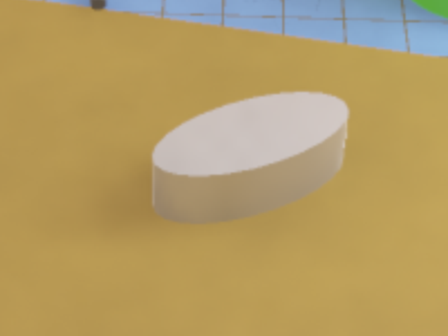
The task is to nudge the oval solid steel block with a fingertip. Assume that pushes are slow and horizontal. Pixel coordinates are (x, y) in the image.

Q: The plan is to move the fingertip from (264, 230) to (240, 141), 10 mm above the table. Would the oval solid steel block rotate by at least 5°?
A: Yes
